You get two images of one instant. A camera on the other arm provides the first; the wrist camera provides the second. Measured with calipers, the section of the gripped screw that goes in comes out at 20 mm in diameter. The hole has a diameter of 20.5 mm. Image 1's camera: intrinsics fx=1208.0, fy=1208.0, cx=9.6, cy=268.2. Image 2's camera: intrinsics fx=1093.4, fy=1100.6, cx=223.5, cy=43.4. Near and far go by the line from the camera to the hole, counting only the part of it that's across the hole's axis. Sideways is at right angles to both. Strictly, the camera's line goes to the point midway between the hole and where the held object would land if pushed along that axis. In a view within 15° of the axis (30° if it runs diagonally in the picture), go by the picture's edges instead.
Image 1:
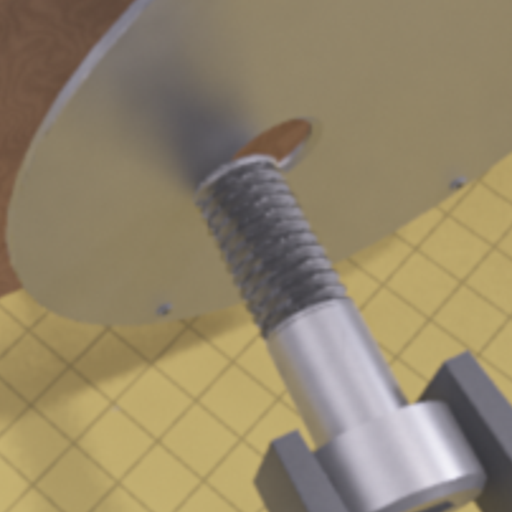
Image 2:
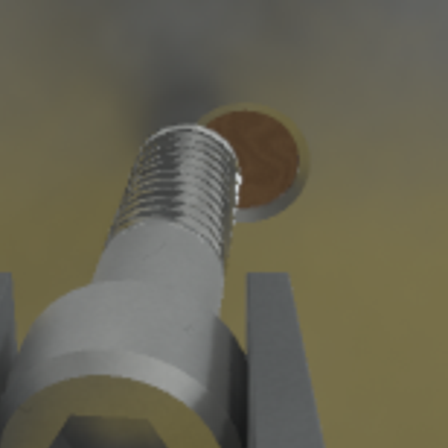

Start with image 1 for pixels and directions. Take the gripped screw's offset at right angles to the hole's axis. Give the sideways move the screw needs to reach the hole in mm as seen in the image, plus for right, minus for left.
+9.6 mm

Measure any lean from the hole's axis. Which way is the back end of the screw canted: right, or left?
It's canted left.

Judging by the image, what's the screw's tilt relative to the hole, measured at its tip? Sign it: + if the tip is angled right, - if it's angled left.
5°

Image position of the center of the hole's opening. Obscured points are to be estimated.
(272, 155)

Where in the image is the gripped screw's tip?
(234, 181)

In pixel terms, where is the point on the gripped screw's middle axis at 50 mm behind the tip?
(342, 387)

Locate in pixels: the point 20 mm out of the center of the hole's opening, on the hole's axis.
(321, 228)

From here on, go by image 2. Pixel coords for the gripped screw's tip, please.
(188, 170)

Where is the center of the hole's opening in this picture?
(244, 163)

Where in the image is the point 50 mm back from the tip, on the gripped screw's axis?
(147, 330)

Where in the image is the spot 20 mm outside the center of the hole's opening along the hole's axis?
(246, 216)

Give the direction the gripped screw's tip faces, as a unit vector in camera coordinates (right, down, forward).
[0.08, -0.34, 0.94]

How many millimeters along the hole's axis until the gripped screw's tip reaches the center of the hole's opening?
2.2 mm

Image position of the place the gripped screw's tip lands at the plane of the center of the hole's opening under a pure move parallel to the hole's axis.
(188, 165)

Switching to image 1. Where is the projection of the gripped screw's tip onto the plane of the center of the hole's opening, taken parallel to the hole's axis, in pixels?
(229, 173)

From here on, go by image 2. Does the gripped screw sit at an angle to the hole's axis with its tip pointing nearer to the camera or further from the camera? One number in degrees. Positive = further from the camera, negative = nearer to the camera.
0

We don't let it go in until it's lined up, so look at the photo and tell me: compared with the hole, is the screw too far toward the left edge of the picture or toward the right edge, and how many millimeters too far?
Toward the left edge, 10.4 mm
